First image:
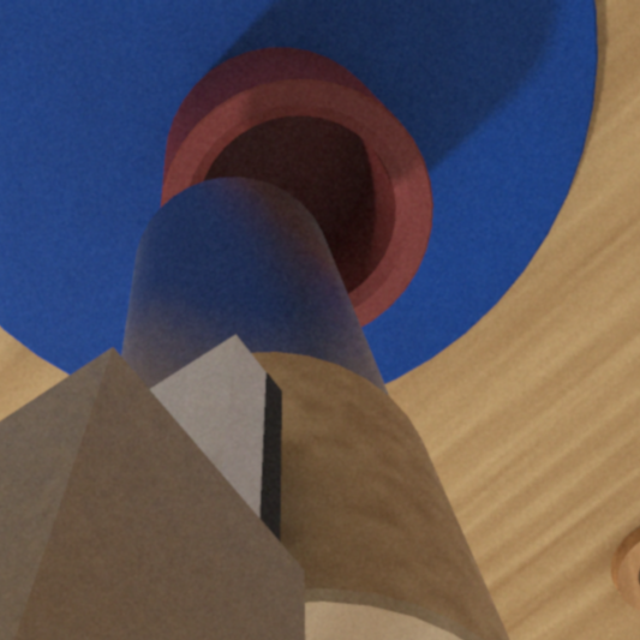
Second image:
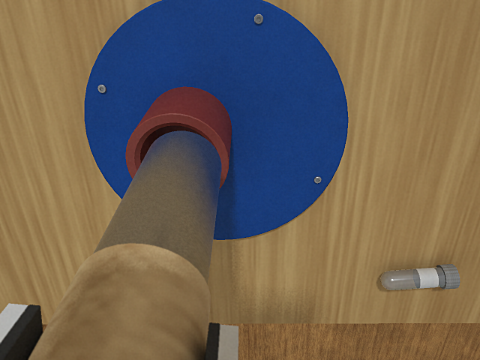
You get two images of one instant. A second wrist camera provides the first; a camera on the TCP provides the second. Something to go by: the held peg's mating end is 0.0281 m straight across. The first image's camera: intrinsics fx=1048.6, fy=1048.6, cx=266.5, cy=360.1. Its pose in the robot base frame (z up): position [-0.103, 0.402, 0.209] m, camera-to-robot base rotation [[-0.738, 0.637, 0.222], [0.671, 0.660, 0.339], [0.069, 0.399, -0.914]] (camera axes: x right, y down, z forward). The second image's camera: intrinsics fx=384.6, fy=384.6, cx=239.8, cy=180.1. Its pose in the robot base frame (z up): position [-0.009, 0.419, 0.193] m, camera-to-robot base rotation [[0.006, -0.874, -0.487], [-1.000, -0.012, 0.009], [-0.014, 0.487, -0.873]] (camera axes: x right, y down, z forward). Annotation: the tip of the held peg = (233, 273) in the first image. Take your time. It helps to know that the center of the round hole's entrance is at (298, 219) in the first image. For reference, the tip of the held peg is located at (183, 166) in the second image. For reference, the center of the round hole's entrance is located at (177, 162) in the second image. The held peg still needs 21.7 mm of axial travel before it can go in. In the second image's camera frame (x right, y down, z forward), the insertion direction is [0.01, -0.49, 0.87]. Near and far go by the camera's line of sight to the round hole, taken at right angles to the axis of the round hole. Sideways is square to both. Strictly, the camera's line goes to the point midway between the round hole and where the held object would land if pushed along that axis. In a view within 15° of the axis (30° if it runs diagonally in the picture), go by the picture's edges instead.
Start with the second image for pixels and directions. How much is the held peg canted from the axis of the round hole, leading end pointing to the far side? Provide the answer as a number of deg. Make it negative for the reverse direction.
0
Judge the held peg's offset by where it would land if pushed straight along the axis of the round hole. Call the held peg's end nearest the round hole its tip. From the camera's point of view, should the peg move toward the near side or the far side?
Toward the far side.
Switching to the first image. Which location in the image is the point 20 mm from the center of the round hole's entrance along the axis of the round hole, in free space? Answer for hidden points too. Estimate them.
(311, 257)
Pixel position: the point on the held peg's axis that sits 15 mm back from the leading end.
(237, 310)
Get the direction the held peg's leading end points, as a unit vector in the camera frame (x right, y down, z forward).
[-0.07, -0.40, 0.91]
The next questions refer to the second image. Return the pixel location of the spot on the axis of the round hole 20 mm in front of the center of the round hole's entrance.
(169, 186)
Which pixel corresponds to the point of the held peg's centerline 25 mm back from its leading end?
(172, 202)
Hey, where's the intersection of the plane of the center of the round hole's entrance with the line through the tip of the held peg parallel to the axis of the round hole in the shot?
(191, 142)
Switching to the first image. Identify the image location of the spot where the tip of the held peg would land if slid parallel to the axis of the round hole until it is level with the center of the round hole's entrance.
(227, 230)
